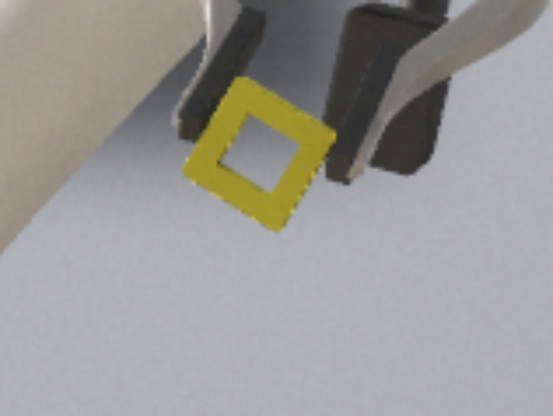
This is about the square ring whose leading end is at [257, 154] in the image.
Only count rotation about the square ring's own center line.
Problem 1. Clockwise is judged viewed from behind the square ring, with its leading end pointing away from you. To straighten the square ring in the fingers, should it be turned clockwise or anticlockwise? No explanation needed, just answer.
Clockwise
